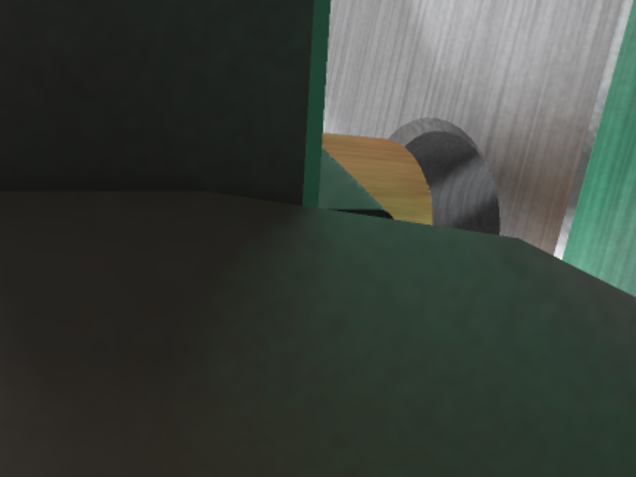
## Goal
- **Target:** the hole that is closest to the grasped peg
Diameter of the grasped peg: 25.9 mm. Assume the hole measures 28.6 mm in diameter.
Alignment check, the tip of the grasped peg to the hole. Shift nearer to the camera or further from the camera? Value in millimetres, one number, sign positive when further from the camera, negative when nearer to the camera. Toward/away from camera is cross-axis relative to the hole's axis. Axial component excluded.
0.5
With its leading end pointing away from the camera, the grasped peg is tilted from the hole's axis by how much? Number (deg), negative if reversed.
0
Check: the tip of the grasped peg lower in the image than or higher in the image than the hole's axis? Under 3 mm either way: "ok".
ok
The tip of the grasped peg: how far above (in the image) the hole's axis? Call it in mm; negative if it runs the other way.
-0.2
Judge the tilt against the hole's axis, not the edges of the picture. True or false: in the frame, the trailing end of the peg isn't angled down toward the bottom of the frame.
True
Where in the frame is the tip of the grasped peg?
[383, 223]
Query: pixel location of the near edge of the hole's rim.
[490, 222]
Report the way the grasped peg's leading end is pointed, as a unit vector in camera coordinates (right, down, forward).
[0.91, 0.06, 0.41]
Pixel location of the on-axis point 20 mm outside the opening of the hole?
[317, 222]
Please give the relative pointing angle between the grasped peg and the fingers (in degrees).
68 degrees
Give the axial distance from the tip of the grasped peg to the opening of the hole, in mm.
8.3 mm
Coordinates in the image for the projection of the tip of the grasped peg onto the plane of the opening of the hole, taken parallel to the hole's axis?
[427, 223]
